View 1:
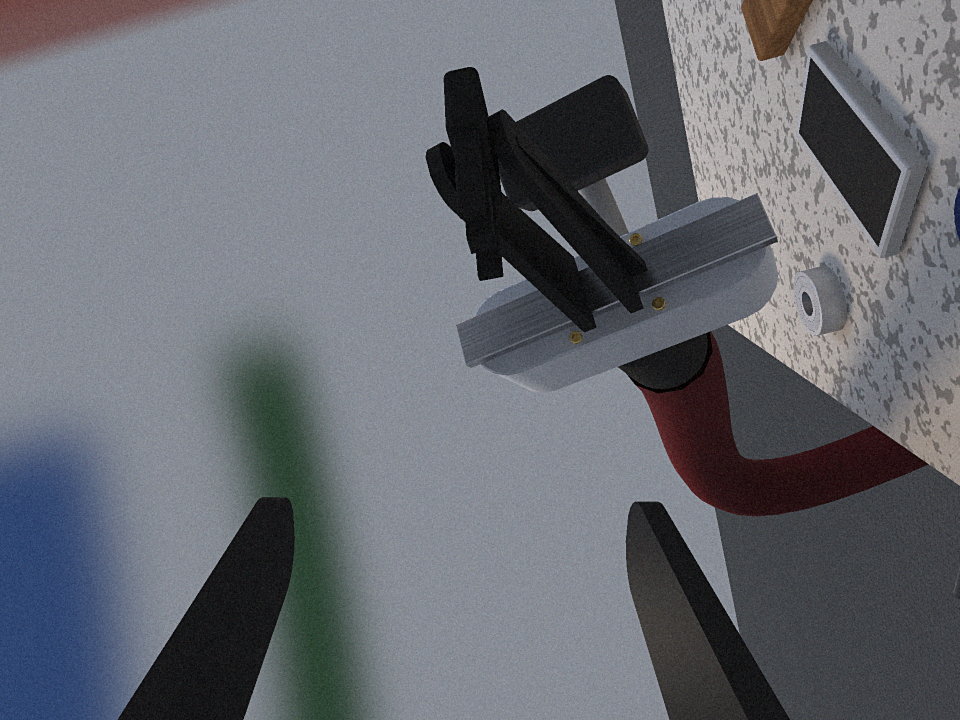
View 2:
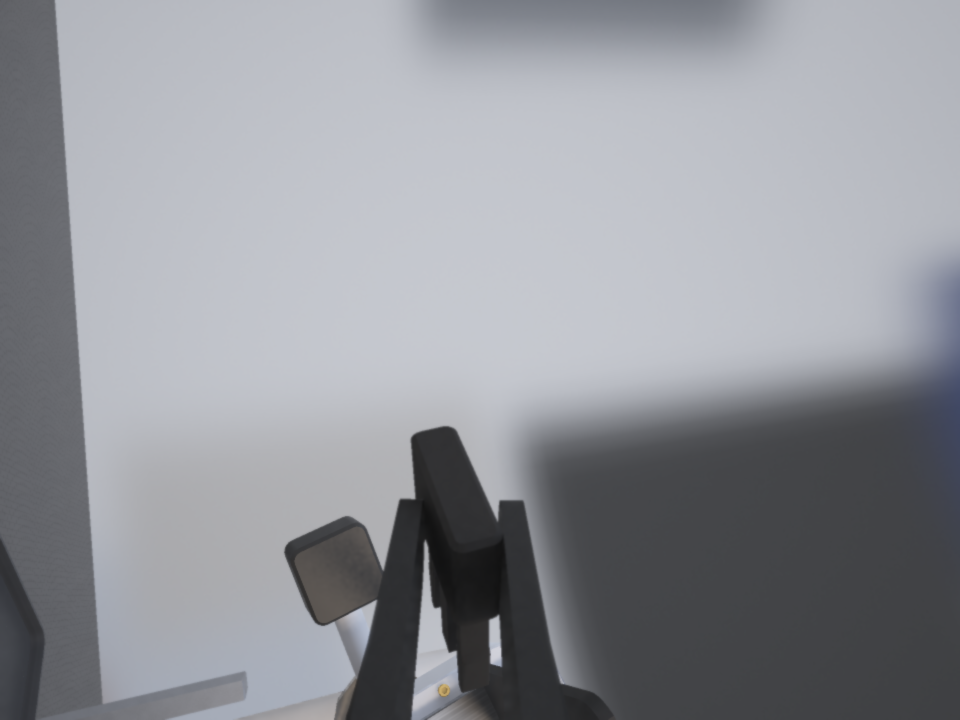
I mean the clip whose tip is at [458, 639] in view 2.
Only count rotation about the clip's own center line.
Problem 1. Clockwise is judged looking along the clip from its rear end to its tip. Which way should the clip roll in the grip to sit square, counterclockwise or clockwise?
clockwise
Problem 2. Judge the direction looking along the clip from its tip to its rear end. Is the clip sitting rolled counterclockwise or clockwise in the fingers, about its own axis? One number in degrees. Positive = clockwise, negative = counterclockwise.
18
